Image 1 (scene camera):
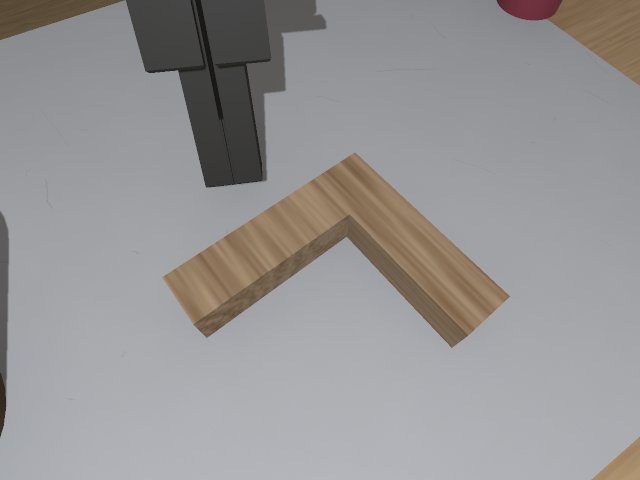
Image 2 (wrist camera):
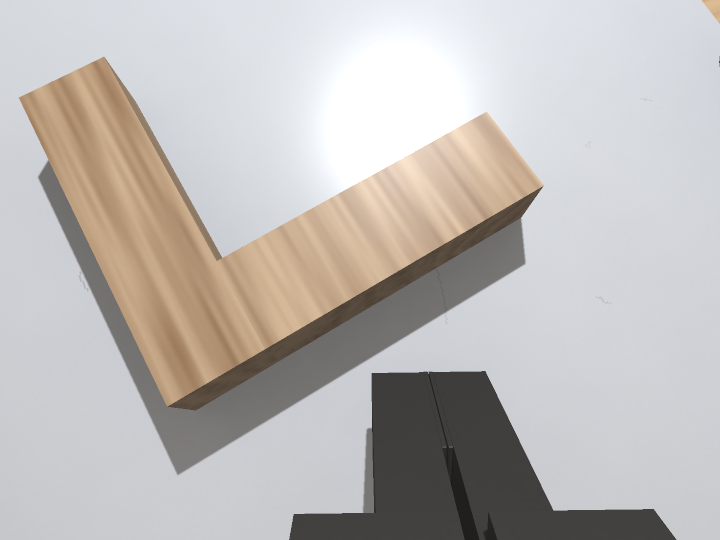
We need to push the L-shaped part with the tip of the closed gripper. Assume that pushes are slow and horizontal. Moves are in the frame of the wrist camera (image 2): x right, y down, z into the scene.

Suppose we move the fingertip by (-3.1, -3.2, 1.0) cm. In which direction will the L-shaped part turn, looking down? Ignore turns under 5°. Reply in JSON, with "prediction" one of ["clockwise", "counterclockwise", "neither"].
{"prediction": "neither"}

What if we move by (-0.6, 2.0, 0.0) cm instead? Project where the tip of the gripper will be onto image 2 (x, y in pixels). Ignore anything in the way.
(401, 499)

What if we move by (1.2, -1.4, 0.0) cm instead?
(477, 354)

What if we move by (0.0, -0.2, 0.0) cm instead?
(427, 405)

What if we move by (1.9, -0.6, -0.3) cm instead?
(513, 388)

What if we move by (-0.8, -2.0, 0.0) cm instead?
(394, 327)
